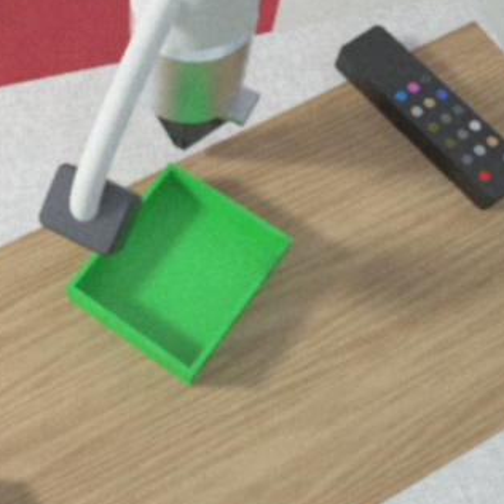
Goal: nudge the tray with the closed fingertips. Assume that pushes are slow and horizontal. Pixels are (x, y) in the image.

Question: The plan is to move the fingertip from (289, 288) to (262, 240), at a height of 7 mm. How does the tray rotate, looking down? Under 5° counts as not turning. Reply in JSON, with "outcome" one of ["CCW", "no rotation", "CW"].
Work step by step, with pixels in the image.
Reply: In the image, it goes mostly up.
The center of mass is at (178, 272).
The push's line passes right of the center of mass.
Pushing up, right of the center of mass, turns it counterclockwise.
Answer: {"outcome": "CCW"}
